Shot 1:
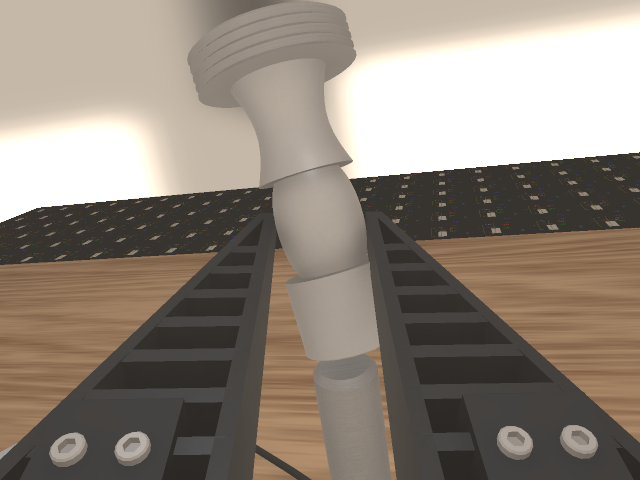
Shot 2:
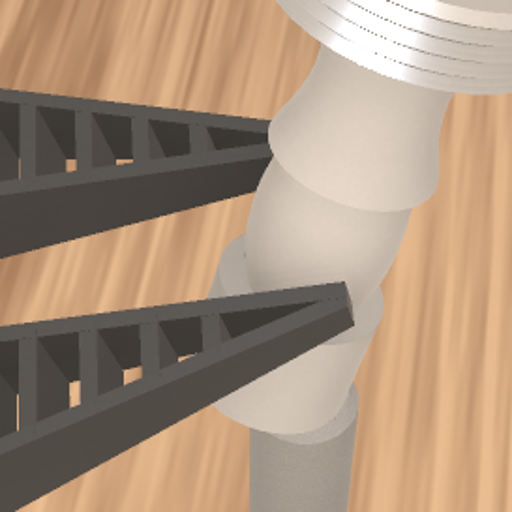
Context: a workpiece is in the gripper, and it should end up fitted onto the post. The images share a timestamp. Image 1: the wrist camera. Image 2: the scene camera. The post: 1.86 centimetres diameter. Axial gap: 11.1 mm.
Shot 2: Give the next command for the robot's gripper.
Swing the workpiece's upper end 14.7 degrees left and 10.4 degrees closer to the camera, pivoting on its leading end. Move the workpiece 6.4 mm right and 4.7 mm farther from the camera. Then push it straight on.
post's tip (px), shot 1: [344, 364]
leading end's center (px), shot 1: [354, 341]
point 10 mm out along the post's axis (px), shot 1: [339, 333]
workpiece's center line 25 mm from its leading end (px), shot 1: [328, 250]
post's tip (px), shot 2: [304, 392]
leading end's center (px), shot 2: [266, 374]
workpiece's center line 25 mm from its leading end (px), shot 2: [311, 260]
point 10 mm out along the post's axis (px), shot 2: [306, 356]
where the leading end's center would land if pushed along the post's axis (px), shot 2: [265, 413]
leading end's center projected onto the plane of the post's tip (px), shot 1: [359, 377]
